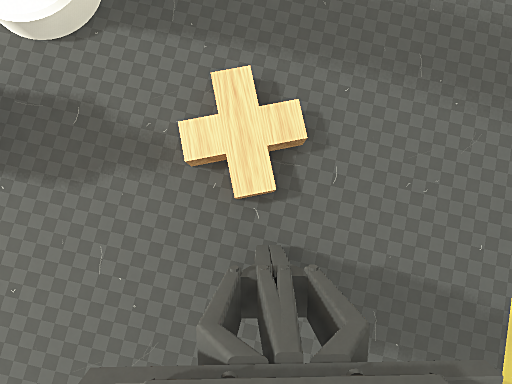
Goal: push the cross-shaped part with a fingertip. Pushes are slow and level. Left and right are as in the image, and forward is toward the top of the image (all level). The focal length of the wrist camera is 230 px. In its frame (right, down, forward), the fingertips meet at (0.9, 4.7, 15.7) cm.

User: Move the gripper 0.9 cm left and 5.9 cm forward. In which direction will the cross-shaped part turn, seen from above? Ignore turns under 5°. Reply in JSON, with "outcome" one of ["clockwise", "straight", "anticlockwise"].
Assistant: {"outcome": "straight"}

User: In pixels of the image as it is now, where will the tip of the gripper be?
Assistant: (255, 175)
